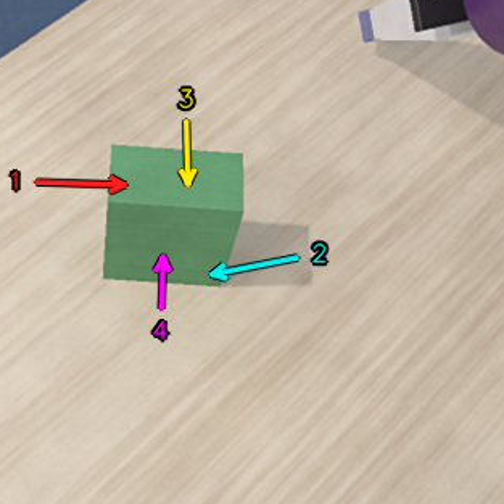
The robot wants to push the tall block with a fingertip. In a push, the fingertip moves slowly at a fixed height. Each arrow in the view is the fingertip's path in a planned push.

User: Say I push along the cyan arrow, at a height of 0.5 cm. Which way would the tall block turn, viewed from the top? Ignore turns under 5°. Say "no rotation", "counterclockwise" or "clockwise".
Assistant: clockwise
